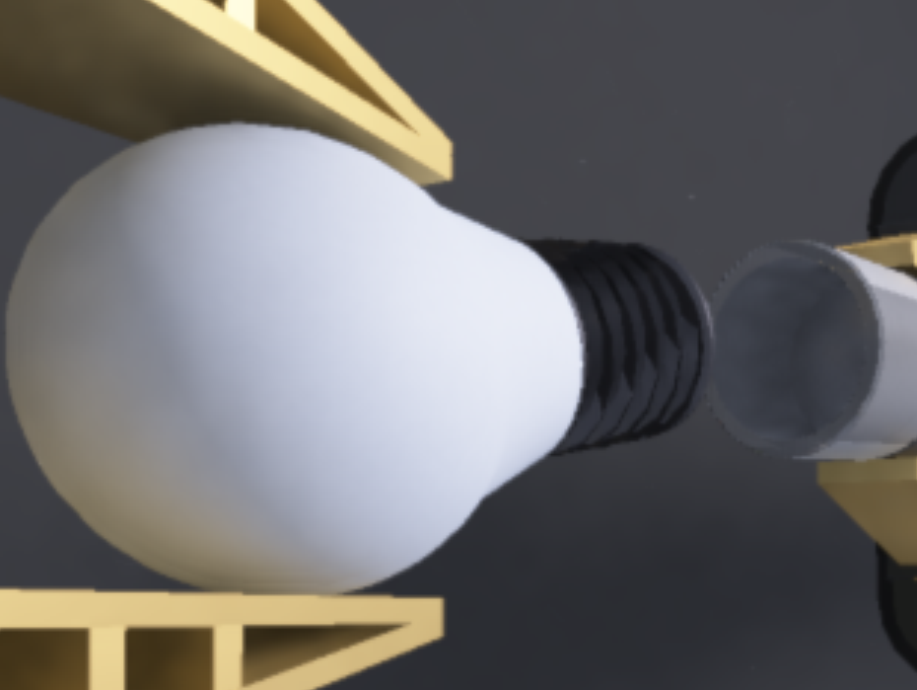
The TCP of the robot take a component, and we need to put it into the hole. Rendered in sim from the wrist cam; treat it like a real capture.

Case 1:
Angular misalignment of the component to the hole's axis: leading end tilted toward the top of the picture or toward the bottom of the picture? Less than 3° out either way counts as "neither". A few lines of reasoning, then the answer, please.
Leading end at [642, 341]
30 mm back along its center line: [353, 365]
If it were straight, that would be at [367, 296]
The difference has a component of 71.3 px toward the bottom of the picture
At about 15.42 px/mm, that's 71.3 / 15.42 = 4.6 mm
Its tail end leans asin(4.6 / 30) = 9° that way, so its leading end points toward the top of the picture
=> up

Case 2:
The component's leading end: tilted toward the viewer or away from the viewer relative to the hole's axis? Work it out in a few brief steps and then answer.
If it were straight, the component would be seen about 37° from end-on
It's seen about 40° from end-on
Its tail end leans 40 - 37 = 3° away from the viewer, so its leading end points toward the viewer
=> toward

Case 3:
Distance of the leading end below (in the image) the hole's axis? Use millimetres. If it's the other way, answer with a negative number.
1.5

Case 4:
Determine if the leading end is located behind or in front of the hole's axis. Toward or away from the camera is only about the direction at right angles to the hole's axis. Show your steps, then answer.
Leading end at [642, 341], hole at [785, 349]
Gap along the axis ≈ 19.0 mm
Pushed straight in, it lands at [753, 359]
Its miss has a component of 29.2 px away from the viewer
Scale that way ≈ 8.49 px/mm
Offset = 29.2 / 8.49 = 3.4 mm
=> behind
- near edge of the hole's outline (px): [864, 363]
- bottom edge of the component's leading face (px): [638, 428]
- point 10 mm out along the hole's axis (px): [732, 340]
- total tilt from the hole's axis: 9°
